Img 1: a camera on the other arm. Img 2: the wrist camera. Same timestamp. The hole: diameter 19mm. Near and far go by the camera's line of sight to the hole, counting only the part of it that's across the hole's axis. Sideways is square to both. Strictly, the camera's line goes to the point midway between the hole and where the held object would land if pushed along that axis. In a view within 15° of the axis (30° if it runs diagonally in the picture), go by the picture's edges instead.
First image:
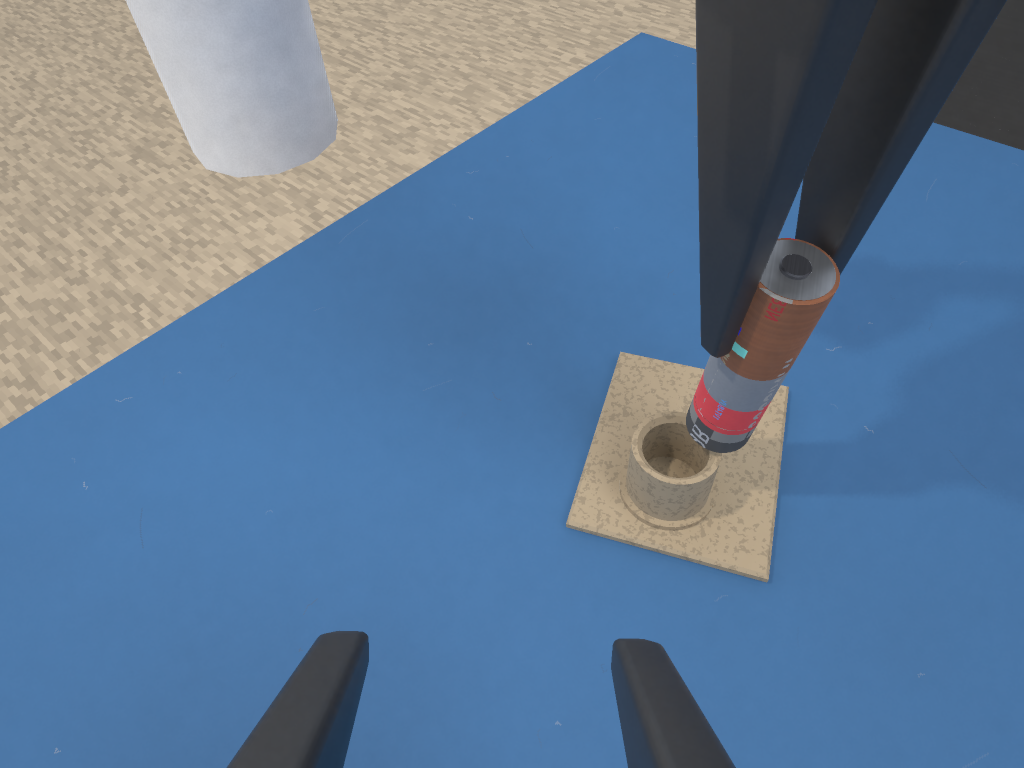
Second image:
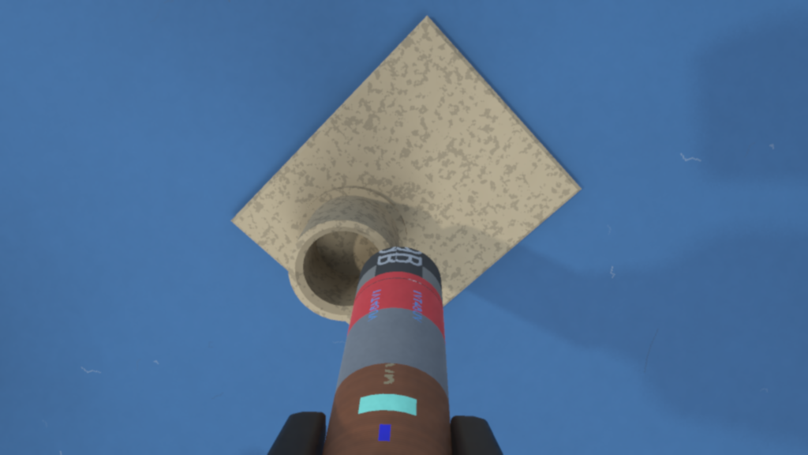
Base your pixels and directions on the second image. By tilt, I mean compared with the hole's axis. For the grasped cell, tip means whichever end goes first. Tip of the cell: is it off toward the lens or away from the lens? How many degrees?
Toward the lens, 7°
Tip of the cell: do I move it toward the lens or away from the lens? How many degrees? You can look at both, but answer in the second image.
Away from the lens, 7°
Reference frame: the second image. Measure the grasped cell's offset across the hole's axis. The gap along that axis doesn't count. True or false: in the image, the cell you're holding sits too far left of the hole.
False
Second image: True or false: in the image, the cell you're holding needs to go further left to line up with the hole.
True
